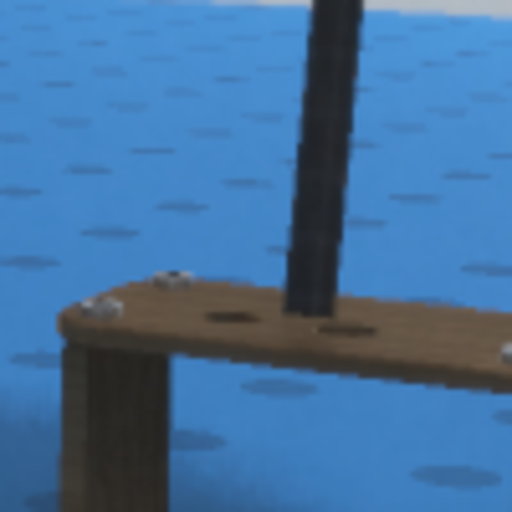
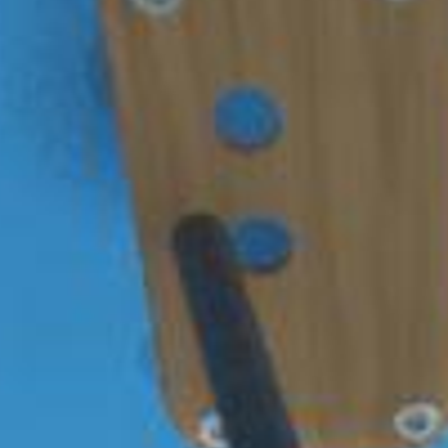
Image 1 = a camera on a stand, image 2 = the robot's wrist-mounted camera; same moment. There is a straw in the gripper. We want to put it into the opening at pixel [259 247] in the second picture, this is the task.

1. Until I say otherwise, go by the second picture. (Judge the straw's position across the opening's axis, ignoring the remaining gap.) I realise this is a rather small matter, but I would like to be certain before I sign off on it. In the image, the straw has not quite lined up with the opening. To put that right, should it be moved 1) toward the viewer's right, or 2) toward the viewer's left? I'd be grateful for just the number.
1
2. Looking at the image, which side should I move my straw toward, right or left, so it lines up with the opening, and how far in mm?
Right, 6 mm
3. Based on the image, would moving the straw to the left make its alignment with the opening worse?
Yes
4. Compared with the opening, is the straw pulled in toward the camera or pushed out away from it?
Pulled in
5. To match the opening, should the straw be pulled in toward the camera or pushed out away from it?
Pushed out
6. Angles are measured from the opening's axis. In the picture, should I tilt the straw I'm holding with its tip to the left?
No
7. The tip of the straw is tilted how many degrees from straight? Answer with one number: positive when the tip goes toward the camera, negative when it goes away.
-4°
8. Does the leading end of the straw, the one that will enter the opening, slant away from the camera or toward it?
away
